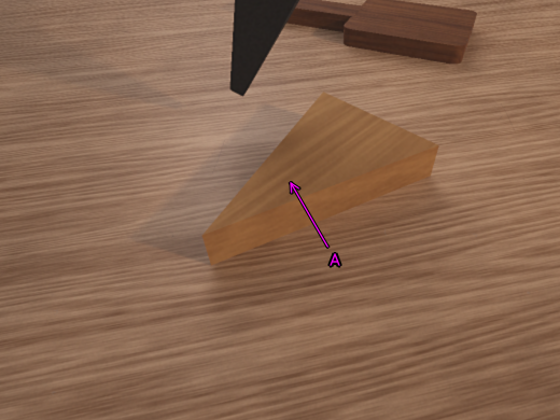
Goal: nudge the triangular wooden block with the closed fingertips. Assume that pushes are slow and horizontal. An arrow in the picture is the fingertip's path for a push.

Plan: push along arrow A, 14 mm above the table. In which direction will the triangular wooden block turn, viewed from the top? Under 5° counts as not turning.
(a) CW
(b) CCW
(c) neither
a
